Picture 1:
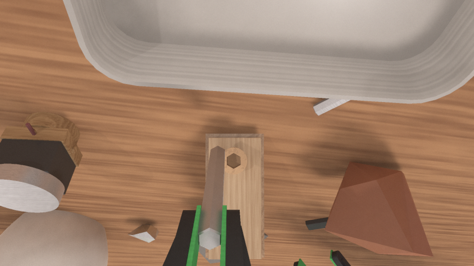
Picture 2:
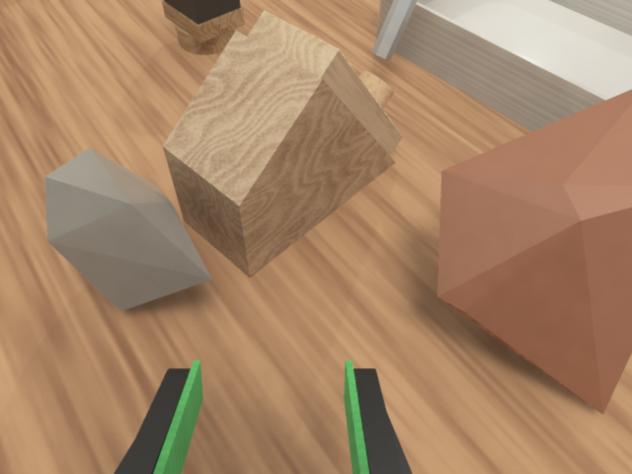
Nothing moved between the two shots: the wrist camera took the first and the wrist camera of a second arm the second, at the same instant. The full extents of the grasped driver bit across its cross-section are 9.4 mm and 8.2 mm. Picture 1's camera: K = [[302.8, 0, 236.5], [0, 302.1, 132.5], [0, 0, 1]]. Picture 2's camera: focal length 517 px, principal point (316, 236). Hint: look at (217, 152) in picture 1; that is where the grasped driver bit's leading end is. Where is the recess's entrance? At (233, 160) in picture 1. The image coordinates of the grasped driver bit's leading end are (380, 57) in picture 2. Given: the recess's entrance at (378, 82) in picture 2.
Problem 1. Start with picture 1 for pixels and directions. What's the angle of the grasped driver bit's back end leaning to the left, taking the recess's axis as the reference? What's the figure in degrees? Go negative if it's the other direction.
-0.7
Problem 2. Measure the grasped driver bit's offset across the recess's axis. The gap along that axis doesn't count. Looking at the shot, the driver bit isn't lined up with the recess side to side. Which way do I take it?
Right
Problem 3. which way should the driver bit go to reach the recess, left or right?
right
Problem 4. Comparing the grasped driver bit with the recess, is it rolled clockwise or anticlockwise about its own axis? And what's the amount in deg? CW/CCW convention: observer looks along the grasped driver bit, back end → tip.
0.5° clockwise
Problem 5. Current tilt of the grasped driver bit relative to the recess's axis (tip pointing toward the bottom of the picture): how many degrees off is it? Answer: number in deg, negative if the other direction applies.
-22.0
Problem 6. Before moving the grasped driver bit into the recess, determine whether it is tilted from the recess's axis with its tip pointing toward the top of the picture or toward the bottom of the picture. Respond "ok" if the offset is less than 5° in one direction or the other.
Up
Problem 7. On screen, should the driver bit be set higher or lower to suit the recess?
lower
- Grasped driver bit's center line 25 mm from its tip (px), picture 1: (215, 172)
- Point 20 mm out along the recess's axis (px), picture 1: (233, 162)
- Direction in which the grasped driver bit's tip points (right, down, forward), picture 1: [-0.02, -0.34, 0.94]
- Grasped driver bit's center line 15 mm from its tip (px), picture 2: (395, 24)
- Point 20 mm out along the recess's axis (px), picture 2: (404, 43)
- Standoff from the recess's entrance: 12 mm
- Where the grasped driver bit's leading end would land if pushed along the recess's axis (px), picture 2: (365, 79)
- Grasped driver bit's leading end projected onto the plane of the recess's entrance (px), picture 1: (218, 152)
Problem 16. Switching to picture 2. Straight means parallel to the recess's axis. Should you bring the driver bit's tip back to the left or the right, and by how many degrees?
The left, 10.3°
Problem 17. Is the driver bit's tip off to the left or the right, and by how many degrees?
The right, 10.3°
